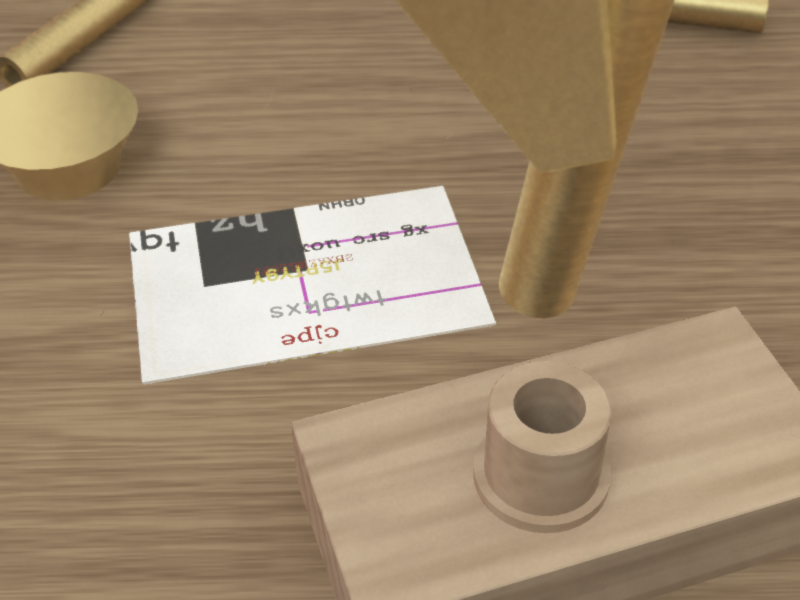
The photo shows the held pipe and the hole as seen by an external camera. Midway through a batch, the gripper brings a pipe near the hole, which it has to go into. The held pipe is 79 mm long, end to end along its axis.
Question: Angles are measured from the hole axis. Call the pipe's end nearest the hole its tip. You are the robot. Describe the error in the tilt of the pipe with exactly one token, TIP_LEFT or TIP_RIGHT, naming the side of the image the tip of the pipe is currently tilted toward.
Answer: TIP_LEFT
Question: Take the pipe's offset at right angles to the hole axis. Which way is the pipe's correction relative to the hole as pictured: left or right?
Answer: Right
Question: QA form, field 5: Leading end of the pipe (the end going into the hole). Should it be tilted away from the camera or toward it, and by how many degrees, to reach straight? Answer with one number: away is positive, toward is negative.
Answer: -4°
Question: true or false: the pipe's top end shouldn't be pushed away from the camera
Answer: false
